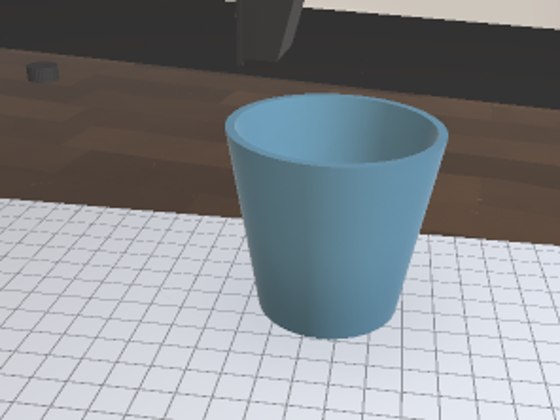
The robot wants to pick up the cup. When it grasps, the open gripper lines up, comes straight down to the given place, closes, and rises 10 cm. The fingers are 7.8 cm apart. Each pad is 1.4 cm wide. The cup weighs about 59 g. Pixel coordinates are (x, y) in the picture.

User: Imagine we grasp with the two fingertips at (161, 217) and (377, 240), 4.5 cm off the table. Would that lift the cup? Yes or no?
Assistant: No
